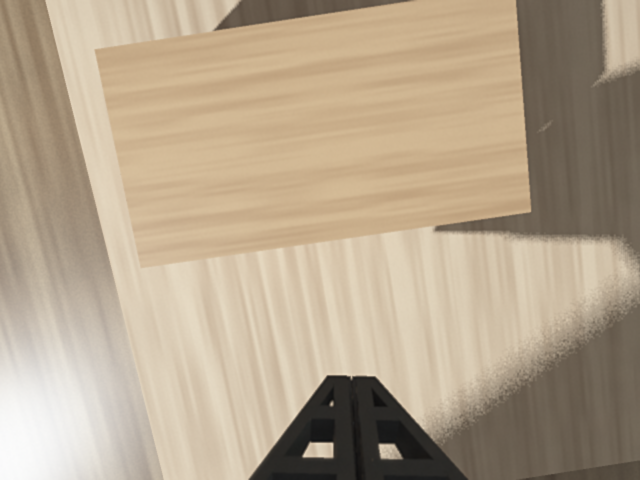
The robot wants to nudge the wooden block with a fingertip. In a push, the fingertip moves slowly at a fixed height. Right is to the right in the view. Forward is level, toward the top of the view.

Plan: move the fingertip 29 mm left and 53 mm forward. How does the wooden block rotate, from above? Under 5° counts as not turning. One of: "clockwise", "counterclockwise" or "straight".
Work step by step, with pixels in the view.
The push goes from (350, 381) to (221, 156).
In the view, it goes mostly up.
The center of mass is at (318, 136).
The push's line passes left of the center of mass.
Pushing up, left of the center of mass, turns it clockwise.
Answer: clockwise

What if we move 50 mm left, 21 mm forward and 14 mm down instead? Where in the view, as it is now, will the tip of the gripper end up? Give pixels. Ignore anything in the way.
(154, 280)

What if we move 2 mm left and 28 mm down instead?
(338, 338)

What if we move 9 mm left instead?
(314, 381)

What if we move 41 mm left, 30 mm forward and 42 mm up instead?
(89, 317)
